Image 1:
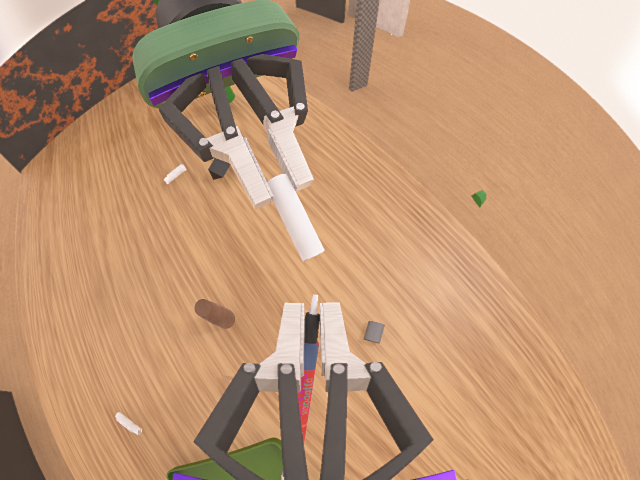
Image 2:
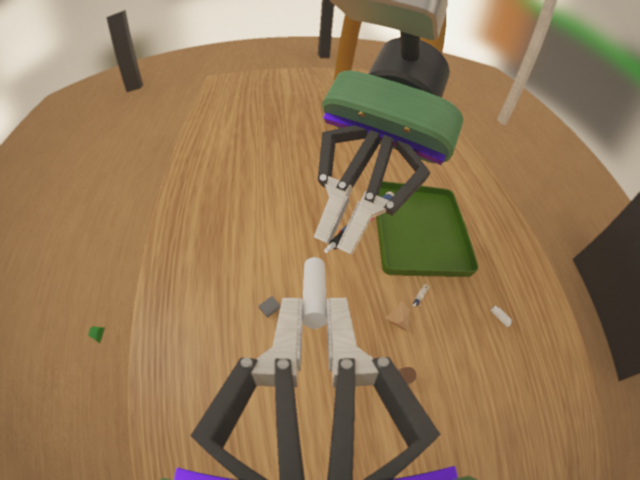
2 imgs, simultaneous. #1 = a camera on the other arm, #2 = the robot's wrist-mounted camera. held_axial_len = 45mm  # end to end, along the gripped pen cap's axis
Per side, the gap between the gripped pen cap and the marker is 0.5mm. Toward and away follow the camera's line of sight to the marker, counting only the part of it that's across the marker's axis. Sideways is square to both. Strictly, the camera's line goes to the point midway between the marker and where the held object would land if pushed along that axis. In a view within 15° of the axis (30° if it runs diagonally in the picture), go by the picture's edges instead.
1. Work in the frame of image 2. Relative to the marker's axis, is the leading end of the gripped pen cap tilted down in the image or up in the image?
up

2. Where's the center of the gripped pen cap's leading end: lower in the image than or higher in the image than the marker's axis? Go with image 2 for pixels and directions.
lower

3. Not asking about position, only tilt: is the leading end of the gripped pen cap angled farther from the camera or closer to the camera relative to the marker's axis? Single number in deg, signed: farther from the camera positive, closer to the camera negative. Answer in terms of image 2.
21
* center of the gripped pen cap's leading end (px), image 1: [313, 256]
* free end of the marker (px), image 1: [315, 294]
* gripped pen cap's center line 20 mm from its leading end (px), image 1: [296, 221]
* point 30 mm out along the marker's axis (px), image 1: [323, 237]
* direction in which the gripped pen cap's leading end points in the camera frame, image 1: [0.44, 0.90, 0.00]
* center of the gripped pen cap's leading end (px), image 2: [314, 265]
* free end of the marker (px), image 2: [325, 251]
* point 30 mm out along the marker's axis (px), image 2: [299, 273]
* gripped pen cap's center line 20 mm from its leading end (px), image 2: [314, 287]
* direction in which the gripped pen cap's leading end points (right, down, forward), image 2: [-0.02, -0.55, 0.83]
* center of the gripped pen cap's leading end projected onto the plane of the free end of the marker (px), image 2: [330, 251]
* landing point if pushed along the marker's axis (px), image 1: [308, 294]
